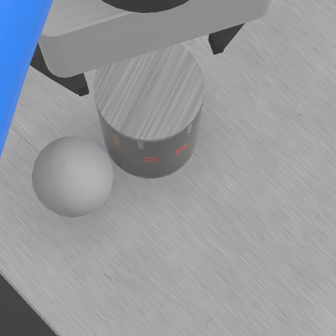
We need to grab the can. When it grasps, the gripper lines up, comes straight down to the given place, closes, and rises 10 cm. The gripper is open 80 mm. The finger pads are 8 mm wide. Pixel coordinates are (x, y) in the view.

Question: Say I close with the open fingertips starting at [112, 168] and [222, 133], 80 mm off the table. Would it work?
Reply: No.
